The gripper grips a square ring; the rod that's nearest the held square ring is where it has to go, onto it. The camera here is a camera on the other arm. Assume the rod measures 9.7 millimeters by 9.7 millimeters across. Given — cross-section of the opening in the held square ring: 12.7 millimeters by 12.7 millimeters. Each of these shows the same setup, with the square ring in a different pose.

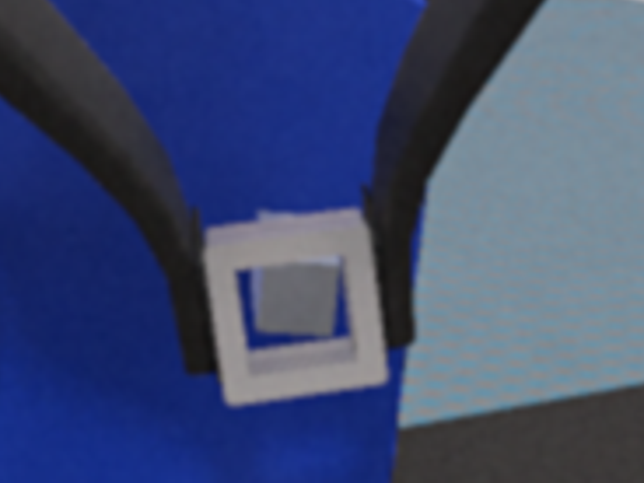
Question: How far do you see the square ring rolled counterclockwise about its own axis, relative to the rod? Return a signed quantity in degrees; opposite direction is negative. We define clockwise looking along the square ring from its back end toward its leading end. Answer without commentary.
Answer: 13

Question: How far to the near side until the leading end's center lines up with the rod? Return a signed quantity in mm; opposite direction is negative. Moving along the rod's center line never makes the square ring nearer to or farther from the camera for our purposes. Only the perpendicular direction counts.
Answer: -4.7
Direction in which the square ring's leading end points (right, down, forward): [-0.09, -0.23, 0.97]

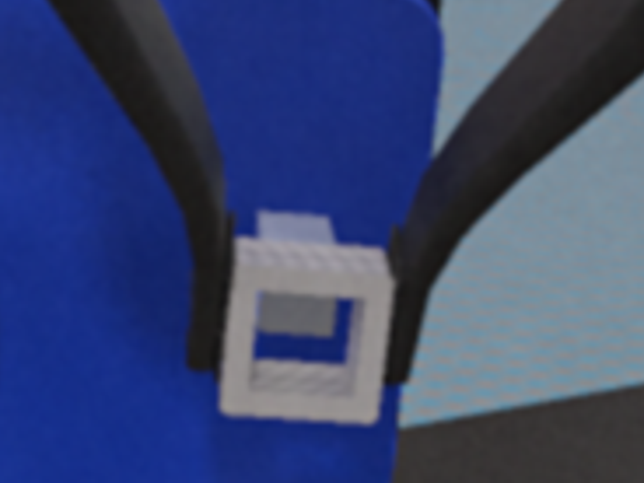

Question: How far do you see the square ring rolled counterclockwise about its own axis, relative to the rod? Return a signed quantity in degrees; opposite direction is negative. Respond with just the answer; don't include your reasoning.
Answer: 0

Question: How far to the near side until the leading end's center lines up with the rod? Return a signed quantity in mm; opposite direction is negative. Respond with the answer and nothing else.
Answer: 0.0
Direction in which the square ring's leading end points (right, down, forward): [-0.09, -0.32, 0.94]

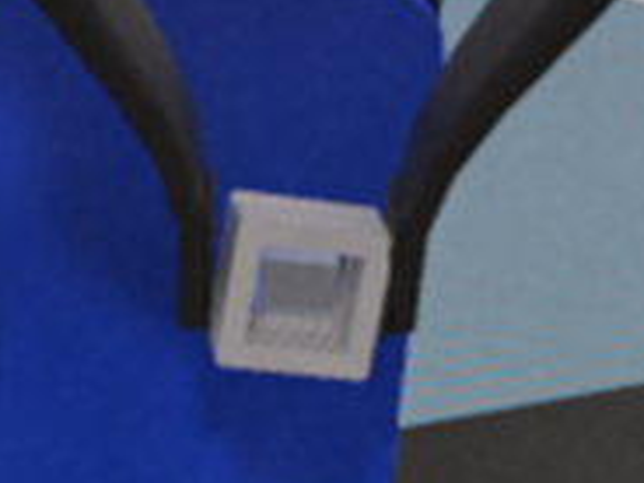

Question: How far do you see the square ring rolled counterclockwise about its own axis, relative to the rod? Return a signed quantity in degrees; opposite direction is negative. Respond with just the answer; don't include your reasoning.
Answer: -4

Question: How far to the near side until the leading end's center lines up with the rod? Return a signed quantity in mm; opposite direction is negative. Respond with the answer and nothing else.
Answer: -4.6
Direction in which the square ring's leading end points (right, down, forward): [-0.18, -0.36, 0.92]

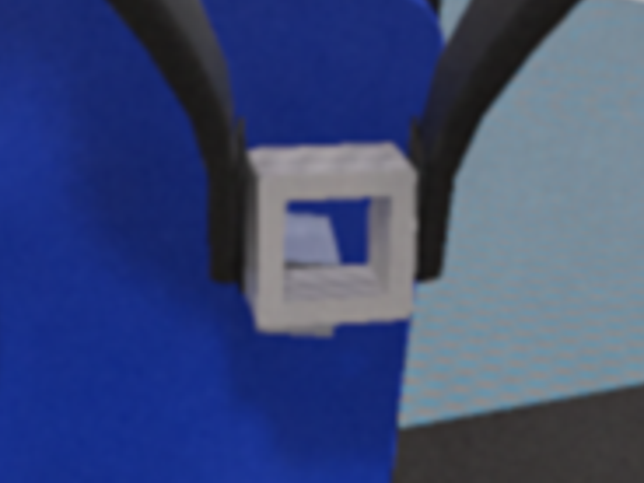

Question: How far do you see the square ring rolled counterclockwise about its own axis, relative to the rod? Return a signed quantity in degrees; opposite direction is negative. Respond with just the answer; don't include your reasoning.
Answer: 5

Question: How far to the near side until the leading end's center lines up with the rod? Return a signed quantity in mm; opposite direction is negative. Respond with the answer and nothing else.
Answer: -11.0
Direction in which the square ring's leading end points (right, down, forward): [-0.22, -0.37, 0.90]

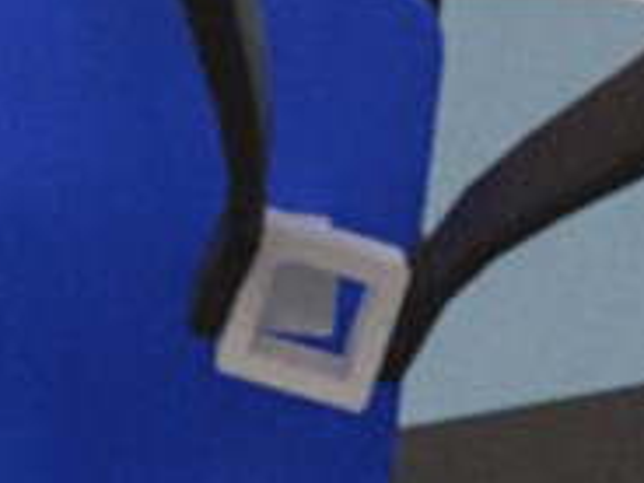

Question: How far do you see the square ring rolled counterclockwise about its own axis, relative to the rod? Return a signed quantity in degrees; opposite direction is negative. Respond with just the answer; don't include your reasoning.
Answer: -12

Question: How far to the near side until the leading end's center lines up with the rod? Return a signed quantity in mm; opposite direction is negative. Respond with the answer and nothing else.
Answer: -0.4
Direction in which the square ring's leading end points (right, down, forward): [-0.05, -0.25, 0.97]

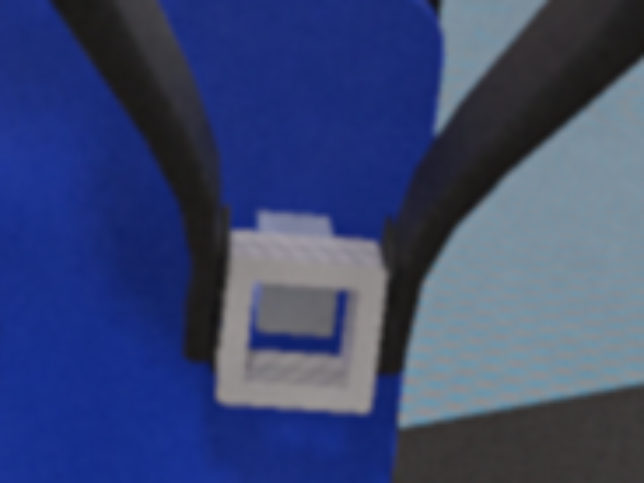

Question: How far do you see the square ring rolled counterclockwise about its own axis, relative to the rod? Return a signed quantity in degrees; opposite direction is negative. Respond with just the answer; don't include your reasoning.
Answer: 0

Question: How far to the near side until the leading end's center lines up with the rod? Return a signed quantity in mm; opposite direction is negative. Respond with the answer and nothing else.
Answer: 0.1
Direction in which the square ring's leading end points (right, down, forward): [-0.09, -0.33, 0.94]

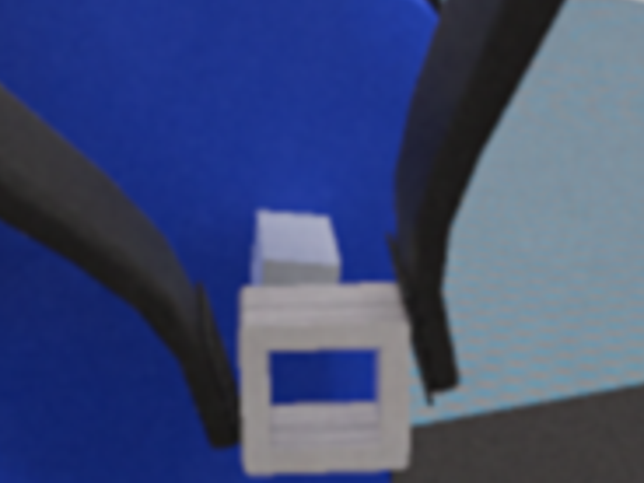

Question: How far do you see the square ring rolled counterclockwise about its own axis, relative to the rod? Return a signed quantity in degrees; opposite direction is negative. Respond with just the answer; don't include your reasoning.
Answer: 7

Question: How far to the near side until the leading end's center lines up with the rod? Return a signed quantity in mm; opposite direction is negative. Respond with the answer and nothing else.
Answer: 1.4
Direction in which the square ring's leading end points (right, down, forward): [-0.06, -0.42, 0.91]
